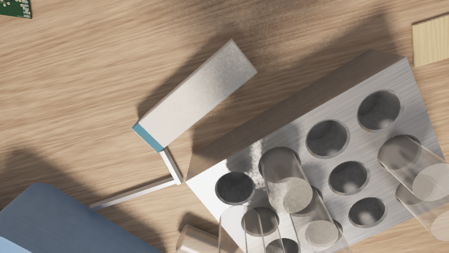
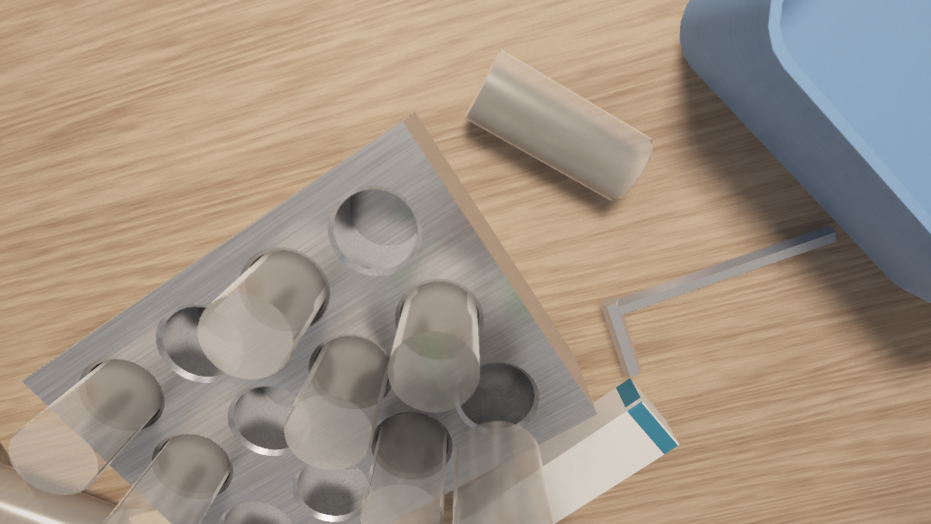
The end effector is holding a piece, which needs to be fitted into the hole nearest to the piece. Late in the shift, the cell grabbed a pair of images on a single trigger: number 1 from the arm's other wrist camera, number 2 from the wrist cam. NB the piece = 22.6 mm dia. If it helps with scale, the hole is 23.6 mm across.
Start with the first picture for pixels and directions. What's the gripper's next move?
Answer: Move the piece 1 mm to the left and 1 mm toward the viewer. Then push it straight in.
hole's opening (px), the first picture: (235, 189)
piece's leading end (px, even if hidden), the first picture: (239, 220)
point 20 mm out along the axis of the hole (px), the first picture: (236, 210)
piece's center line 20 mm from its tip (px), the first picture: (241, 249)
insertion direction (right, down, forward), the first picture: [0.00, -0.38, 0.92]
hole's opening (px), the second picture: (497, 399)
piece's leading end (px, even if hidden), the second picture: (496, 454)
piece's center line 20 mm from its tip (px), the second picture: (501, 513)
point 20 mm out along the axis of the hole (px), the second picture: (501, 440)
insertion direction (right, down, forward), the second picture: [0.00, -0.33, 0.94]
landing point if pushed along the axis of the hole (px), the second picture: (492, 396)
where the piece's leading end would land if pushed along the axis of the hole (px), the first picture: (237, 190)
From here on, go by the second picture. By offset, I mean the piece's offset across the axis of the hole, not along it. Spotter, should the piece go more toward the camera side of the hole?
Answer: No
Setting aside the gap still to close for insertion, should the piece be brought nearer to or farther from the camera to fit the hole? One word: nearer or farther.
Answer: farther
